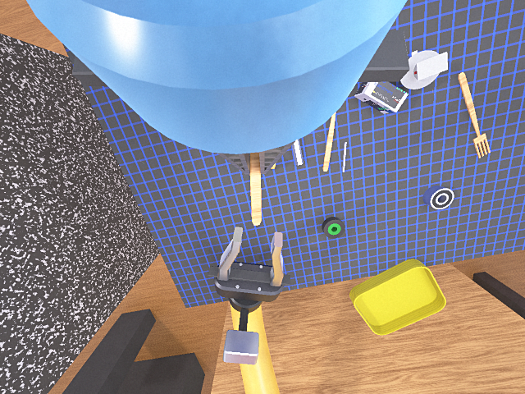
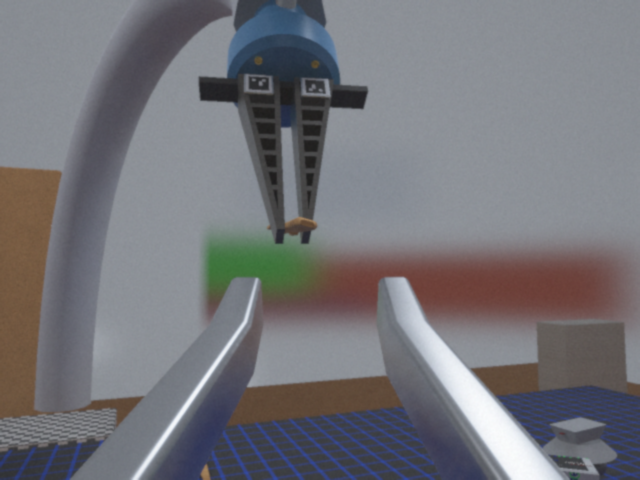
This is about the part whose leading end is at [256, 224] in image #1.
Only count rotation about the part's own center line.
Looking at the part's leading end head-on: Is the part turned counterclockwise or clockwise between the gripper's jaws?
clockwise
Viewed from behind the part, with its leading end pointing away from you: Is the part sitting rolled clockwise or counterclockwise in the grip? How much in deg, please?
counterclockwise, 14°
